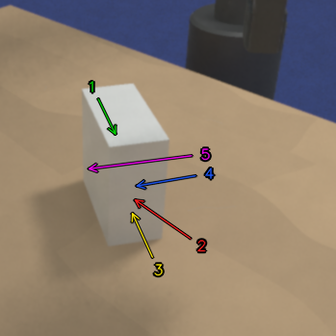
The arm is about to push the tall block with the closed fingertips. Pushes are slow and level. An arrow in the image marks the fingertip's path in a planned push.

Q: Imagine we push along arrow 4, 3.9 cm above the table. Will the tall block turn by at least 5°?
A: Yes

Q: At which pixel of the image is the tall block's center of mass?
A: (121, 162)

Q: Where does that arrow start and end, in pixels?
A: From (195, 175) to (137, 185)
